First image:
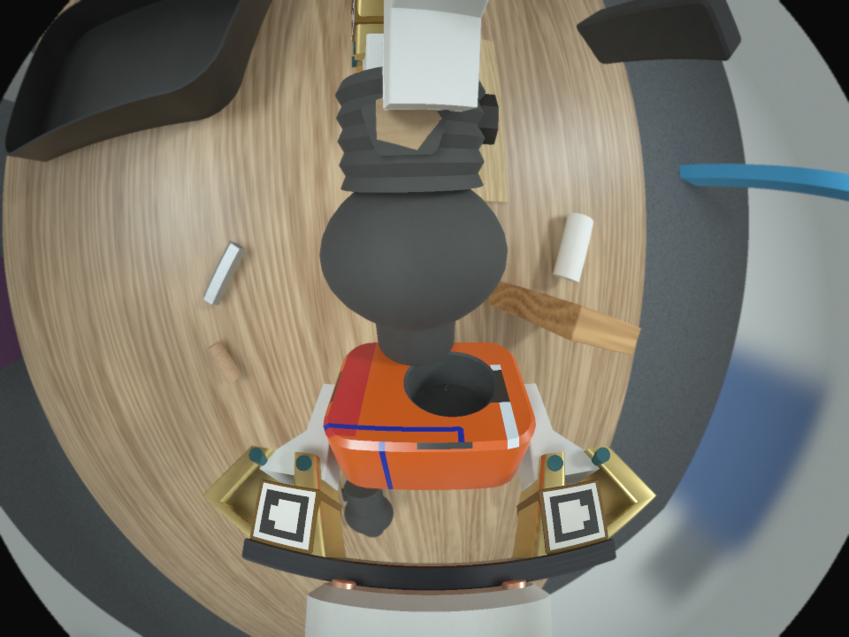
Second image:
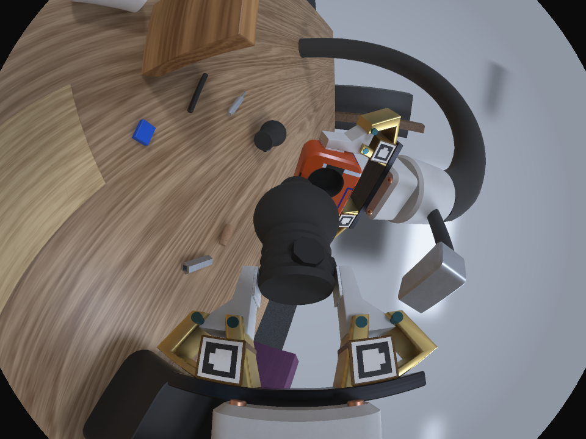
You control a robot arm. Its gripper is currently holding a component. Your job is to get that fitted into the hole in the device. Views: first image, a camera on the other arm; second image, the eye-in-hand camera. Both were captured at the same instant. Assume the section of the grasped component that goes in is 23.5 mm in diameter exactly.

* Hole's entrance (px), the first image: [450, 380]
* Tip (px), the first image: [416, 341]
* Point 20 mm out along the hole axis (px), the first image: [454, 315]
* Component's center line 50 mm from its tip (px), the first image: [411, 171]
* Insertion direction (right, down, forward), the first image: [0.01, 0.85, 0.53]
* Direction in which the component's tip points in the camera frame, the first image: [0.01, 0.84, 0.54]
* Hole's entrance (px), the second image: [325, 184]
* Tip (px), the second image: [296, 190]
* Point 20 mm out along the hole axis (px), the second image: [328, 203]
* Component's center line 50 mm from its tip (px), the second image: [296, 250]
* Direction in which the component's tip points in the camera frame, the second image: [0.01, -0.70, 0.71]
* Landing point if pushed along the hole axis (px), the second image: [296, 189]
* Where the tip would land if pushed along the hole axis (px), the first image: [416, 342]
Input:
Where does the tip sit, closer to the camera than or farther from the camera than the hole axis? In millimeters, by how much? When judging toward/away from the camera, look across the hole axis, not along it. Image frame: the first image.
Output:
Farther, 17 mm
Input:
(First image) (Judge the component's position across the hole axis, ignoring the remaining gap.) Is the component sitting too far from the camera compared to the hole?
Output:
Yes
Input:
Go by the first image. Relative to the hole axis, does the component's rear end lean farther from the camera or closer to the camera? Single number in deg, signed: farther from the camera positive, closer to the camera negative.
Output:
-1
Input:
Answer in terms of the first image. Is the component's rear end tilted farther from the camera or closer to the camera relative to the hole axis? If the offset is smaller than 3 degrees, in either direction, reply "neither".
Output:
neither
